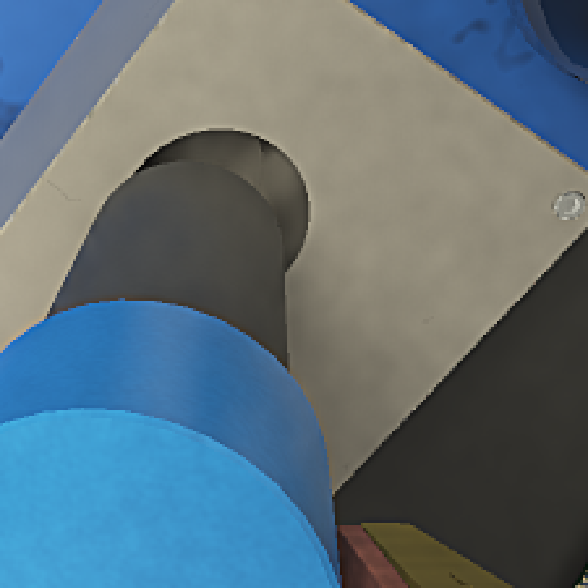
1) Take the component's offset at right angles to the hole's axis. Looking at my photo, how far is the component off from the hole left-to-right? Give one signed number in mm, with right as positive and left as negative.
-4.8 mm

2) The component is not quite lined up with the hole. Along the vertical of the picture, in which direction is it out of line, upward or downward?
Downward

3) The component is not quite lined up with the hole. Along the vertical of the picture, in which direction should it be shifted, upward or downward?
Upward

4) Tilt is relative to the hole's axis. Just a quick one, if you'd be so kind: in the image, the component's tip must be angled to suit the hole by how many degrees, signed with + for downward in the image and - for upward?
-2°

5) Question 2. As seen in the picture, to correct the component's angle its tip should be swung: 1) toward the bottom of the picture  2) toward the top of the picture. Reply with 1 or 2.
2

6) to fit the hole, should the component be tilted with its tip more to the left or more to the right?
left

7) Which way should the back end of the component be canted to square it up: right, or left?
It should be canted right.
